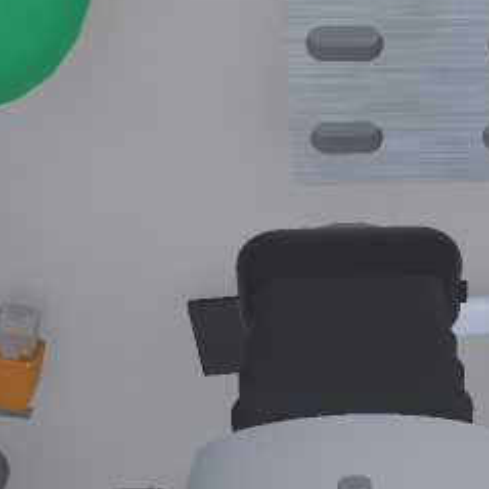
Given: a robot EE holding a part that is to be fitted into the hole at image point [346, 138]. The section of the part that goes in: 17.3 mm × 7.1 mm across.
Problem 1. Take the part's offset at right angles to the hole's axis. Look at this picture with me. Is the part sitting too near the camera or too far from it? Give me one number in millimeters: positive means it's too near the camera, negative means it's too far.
+12.5 mm
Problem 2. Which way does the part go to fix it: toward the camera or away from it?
Away from the camera, 12.5 mm.
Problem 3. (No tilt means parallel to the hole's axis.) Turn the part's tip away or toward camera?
toward
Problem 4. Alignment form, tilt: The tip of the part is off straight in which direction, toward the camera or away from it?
The tip is off straight by 9° away from the camera.
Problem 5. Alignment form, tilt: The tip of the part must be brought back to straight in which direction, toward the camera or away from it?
The tip must be brought back 9° toward the camera.
